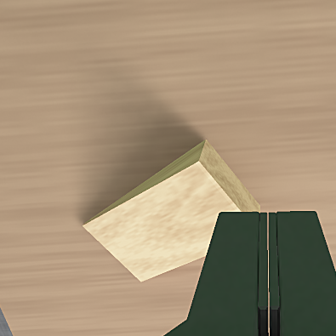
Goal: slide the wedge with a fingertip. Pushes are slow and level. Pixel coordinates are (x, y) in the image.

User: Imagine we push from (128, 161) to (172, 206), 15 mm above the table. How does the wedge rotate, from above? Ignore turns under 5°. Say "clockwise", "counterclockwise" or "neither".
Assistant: neither
